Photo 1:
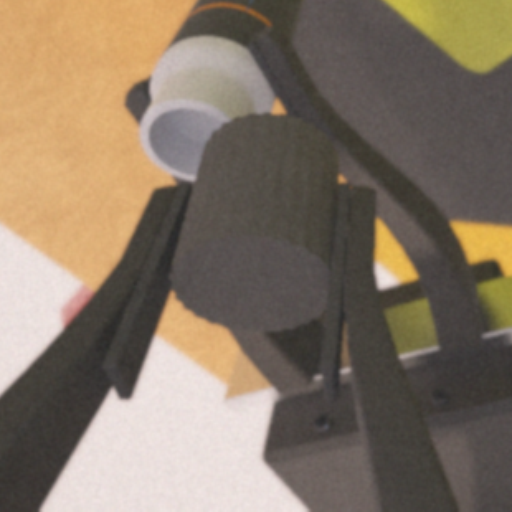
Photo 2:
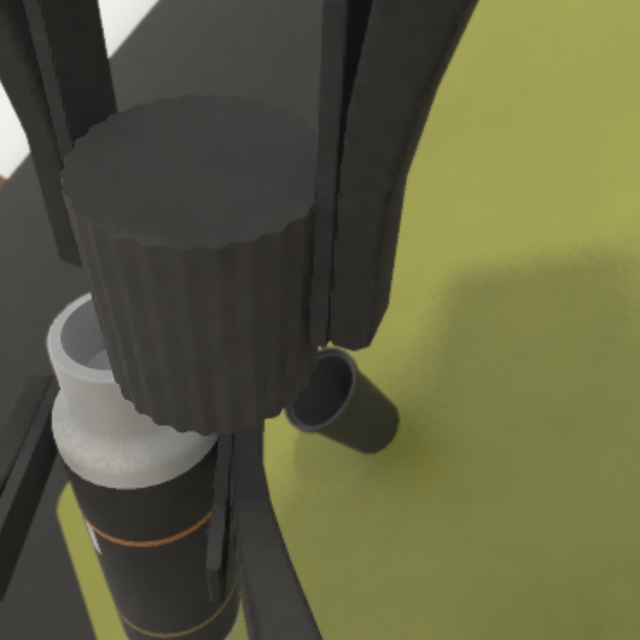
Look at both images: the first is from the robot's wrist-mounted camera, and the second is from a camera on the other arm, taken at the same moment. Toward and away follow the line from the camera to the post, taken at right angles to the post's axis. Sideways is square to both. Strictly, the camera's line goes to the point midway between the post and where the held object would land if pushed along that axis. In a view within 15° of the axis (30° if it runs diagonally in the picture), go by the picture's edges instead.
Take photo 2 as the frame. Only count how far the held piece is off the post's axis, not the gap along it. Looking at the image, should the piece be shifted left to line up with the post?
Yes
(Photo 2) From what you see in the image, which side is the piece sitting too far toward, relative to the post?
The right
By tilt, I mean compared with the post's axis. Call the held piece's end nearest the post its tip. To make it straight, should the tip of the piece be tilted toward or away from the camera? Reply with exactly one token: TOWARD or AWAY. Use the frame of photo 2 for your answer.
TOWARD
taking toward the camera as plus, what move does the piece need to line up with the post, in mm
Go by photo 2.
-11.3 mm
